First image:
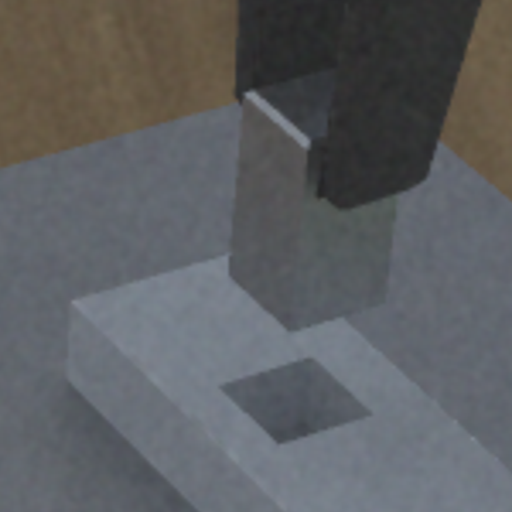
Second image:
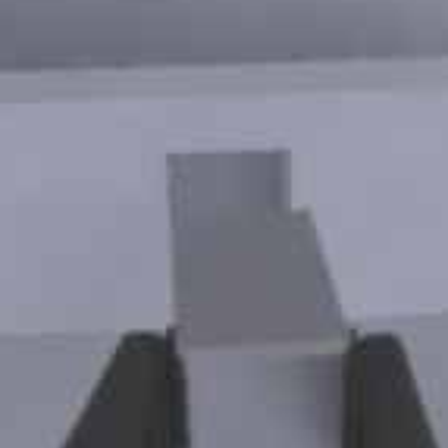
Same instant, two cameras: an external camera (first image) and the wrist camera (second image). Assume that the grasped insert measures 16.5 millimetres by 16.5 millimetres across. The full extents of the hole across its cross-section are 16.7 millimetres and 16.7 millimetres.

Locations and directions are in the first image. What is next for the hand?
It's lined up and straight, so slide it straight in.
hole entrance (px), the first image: [295, 400]
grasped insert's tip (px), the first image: [305, 294]
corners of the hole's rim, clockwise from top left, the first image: [217, 385], [311, 356], [374, 414], [278, 445]
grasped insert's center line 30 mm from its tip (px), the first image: [323, 117]
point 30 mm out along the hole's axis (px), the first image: [312, 229]
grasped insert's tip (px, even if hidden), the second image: [240, 270]
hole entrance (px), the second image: [230, 208]
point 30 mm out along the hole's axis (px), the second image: [247, 315]
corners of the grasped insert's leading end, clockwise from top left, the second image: [177, 218], [300, 212], [301, 319], [182, 326]
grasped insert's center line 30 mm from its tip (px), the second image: [264, 408]
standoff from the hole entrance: 18.8 mm
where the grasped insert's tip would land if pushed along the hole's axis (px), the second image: [230, 208]
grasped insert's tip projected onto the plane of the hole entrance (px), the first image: [295, 400]
